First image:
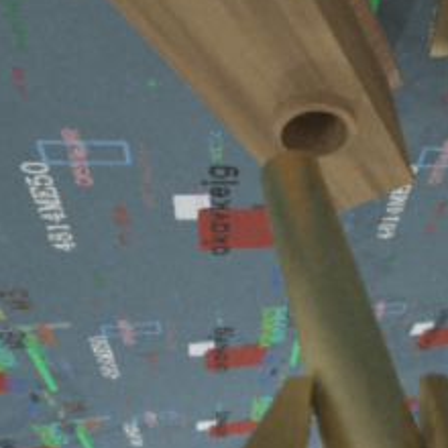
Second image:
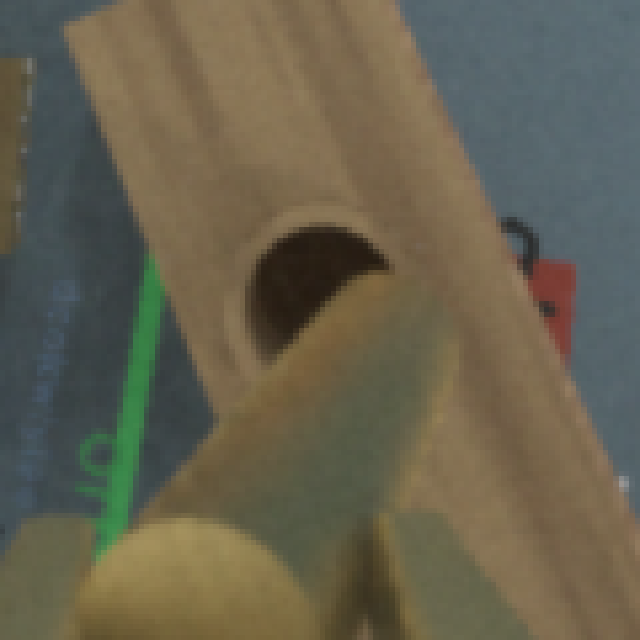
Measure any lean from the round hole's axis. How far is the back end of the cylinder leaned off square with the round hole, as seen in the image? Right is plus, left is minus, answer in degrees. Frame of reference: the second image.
-11°
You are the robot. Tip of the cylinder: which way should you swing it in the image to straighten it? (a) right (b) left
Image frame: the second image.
b
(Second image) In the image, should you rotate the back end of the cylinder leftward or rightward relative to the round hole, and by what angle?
Rightward, 11°
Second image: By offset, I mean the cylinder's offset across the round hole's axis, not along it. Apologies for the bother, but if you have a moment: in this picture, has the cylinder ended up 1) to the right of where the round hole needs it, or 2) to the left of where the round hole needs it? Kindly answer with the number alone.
1
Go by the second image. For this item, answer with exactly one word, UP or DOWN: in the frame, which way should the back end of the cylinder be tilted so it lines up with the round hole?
UP
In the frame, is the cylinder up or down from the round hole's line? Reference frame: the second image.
It's down from the line in the frame.
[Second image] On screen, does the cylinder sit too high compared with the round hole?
No
